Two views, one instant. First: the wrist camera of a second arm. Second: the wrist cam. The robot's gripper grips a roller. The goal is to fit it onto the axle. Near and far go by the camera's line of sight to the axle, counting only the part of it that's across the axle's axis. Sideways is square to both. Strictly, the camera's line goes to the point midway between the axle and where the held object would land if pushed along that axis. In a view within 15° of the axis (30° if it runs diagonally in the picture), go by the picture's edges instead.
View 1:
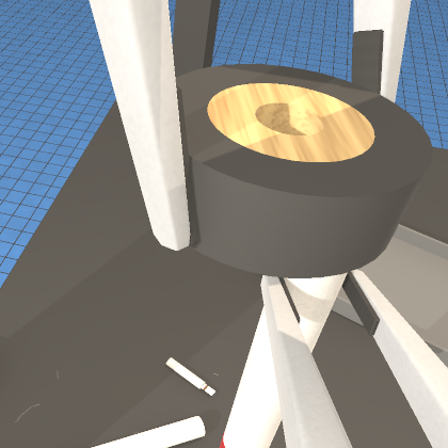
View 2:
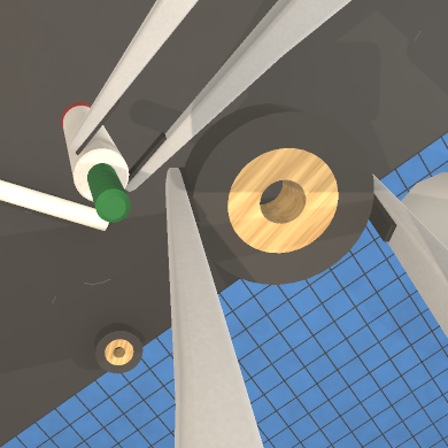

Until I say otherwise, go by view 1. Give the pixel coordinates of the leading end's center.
[265, 199]
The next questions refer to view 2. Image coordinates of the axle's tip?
[113, 207]
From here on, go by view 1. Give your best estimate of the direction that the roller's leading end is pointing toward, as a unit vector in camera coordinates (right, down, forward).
[-0.06, 0.71, 0.70]
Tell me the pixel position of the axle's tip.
[361, 135]
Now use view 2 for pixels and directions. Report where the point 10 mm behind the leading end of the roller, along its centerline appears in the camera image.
[278, 198]
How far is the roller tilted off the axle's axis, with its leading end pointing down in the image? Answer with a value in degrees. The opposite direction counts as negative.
0
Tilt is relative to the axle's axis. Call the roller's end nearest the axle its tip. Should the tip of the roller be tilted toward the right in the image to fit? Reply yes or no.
no
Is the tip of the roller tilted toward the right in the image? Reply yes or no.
yes
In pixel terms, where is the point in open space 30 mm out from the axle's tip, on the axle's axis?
[134, 260]
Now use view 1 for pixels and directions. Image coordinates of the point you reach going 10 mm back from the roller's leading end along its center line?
[284, 136]
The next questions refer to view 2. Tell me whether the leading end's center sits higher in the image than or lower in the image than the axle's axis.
Higher
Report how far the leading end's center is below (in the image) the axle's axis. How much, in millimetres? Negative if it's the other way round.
-5.5
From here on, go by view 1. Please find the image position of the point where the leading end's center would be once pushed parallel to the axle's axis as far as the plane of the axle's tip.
[262, 213]
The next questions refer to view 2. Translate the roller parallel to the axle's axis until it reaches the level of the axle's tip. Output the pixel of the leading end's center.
[257, 181]
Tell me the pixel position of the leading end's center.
[261, 184]
